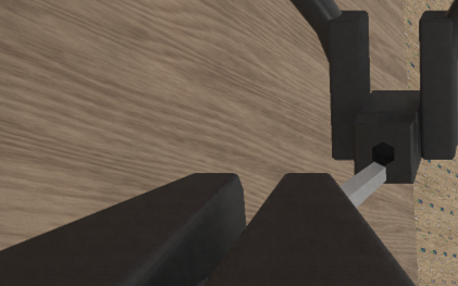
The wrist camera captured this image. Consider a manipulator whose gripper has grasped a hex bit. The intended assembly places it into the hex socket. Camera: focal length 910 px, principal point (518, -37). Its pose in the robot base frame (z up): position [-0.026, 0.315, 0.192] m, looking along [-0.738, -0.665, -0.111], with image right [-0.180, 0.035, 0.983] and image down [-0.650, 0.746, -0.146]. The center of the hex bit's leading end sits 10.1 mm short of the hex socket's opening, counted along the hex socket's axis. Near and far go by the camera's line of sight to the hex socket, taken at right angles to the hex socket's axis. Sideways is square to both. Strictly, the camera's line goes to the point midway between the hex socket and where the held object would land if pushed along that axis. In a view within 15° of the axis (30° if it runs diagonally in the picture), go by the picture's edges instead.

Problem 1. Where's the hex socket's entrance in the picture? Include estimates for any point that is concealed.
(383, 154)
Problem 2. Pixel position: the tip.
(375, 174)
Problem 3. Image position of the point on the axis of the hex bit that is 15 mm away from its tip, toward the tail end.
(360, 185)
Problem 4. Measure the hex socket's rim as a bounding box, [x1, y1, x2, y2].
[371, 142, 394, 165]
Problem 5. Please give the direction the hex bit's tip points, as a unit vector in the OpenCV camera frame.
[-0.02, 0.12, 0.99]
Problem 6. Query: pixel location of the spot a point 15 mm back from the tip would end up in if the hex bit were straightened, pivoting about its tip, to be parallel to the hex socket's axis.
(359, 210)
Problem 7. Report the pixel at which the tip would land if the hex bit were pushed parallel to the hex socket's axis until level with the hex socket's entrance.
(383, 154)
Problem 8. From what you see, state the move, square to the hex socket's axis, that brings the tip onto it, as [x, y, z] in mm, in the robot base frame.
[0.1, -0.1, -0.1]
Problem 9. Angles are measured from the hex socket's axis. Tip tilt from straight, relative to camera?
12.6° away from the camera.
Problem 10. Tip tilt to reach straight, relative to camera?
12.6° toward the camera.
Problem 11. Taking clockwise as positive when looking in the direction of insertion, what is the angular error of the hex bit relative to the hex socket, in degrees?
-4.5°
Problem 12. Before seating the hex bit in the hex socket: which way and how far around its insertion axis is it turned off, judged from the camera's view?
counterclockwise 4.5°
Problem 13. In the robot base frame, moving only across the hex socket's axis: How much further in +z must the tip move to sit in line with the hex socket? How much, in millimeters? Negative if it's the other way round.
0
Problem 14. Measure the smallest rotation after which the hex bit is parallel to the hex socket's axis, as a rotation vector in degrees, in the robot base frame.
[-3, 1, 13]
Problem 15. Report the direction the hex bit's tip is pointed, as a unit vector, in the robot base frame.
[-0.81, -0.57, -0.15]
